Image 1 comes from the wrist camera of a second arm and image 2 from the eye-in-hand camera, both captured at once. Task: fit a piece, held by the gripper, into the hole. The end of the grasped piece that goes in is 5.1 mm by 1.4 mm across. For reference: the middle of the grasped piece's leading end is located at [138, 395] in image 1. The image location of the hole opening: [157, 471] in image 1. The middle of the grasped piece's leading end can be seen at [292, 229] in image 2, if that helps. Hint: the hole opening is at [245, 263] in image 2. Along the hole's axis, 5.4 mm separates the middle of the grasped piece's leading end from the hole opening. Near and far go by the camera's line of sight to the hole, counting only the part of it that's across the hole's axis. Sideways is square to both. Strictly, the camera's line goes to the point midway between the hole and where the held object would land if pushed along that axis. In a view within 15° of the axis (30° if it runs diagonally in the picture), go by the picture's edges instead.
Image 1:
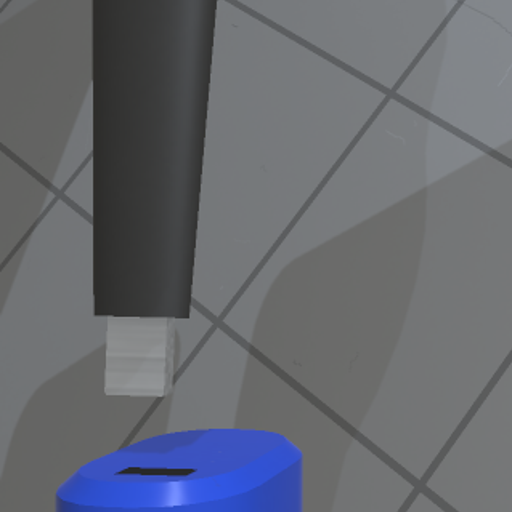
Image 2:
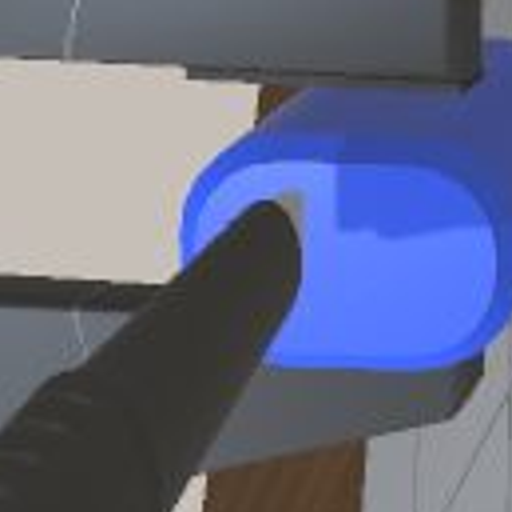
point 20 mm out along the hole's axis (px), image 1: [157, 228]
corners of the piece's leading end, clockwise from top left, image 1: [104, 394], [113, 393], [172, 395], [163, 396]
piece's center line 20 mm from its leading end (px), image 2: [205, 341]
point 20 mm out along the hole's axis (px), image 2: [124, 376]
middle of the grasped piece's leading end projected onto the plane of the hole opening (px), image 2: [319, 203]
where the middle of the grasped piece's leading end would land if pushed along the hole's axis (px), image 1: [138, 455]

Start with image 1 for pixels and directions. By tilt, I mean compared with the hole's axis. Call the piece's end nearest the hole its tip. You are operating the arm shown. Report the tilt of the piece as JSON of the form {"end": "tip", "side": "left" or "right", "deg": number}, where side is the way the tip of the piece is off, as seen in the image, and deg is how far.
{"end": "tip", "side": "left", "deg": 2}

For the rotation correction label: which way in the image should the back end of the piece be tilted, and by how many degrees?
Left, 2°

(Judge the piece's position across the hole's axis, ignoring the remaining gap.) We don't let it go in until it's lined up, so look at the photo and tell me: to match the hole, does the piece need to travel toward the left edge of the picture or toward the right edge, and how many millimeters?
Toward the right edge, 1.4 mm

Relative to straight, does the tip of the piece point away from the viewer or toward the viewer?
toward

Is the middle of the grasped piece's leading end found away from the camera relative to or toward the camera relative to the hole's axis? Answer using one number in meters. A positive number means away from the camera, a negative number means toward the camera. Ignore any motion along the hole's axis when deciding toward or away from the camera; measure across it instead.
0.0063

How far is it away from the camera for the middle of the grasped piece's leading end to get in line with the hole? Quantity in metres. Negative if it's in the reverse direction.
-0.0063

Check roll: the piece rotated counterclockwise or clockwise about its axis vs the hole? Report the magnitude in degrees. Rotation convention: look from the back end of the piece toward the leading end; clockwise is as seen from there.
0°
